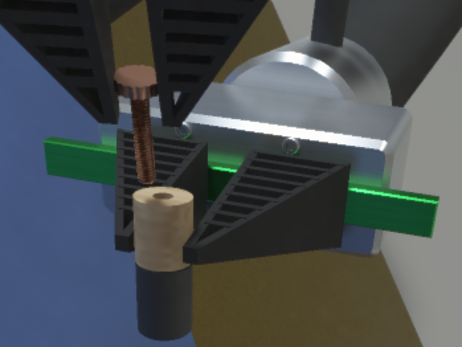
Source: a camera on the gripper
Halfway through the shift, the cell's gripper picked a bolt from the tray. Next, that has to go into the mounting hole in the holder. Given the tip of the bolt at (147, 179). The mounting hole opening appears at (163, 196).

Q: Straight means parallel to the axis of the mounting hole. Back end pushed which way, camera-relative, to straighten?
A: Away from the camera.

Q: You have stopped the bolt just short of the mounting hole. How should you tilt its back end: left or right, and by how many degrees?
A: Right, 3°

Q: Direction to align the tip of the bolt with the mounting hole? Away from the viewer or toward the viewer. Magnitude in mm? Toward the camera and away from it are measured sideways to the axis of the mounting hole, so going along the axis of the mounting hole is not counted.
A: Away, 4.0 mm

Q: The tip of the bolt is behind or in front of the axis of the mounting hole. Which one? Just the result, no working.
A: In front

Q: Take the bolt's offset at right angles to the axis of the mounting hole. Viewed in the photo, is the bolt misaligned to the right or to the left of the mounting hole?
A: Left

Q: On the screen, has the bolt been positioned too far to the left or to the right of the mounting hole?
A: It has been positioned too far to the left.
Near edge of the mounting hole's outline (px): (163, 199)
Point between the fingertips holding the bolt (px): (141, 118)
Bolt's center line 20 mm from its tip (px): (139, 96)
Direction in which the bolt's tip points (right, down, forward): [-0.09, 0.70, 0.71]
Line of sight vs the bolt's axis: 56 degrees
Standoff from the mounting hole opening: 5.1 mm
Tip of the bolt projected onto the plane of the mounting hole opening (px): (147, 201)
